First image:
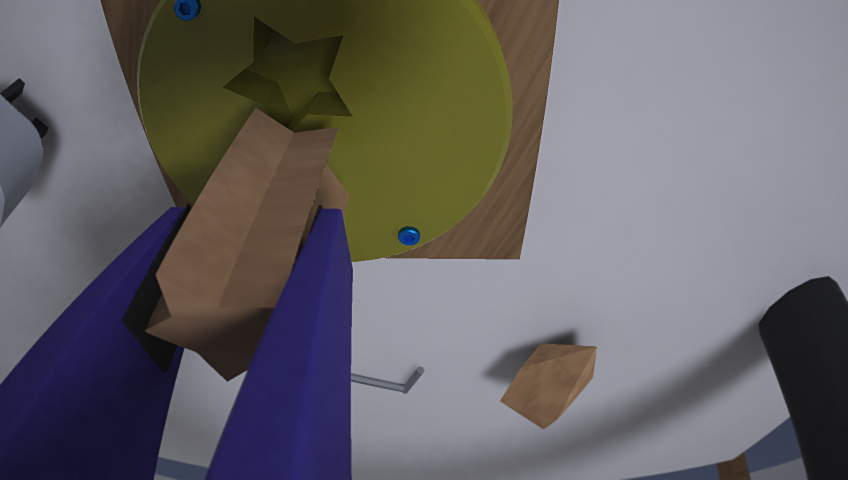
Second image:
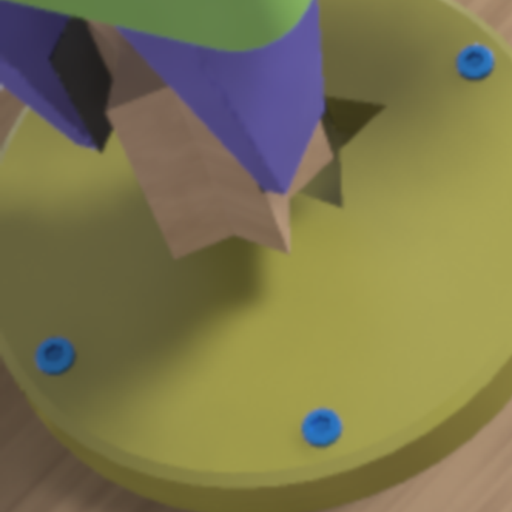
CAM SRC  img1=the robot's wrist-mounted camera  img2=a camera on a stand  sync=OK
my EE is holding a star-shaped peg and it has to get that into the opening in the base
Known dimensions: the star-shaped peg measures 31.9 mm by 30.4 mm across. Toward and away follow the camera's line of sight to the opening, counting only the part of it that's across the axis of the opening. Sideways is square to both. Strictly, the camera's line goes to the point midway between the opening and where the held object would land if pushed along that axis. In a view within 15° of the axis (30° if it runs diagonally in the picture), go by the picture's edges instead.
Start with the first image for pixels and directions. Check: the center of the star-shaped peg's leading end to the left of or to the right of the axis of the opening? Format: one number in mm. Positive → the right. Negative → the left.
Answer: 10
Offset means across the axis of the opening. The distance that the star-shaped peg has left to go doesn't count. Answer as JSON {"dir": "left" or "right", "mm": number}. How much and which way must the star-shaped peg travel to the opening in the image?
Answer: {"dir": "left", "mm": 10}
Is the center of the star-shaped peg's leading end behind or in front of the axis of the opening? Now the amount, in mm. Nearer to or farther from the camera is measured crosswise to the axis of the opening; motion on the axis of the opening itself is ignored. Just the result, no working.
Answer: behind, 14 mm
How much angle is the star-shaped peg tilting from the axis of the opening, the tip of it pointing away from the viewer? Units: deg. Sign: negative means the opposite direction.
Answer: 1
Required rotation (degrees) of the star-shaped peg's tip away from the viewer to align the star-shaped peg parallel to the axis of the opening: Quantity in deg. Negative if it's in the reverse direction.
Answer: -1
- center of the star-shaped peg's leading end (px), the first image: (289,164)
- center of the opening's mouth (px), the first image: (288,81)
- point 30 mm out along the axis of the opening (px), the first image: (246,148)
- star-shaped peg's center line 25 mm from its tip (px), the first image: (259,235)
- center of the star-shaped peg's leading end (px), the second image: (238,187)
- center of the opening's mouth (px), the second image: (287,136)
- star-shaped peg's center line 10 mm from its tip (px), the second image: (226,158)
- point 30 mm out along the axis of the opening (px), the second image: (252,50)
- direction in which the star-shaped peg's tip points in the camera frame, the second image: [0.04, 0.51, 0.86]
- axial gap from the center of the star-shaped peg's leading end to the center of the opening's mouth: 12 mm
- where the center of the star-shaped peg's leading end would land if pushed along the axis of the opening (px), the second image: (252,218)
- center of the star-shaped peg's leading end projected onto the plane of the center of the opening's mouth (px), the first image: (301,139)
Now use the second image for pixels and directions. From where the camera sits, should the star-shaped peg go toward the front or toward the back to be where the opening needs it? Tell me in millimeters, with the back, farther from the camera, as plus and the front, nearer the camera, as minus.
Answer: +13 mm
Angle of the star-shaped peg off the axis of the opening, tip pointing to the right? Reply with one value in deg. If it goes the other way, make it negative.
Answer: 0
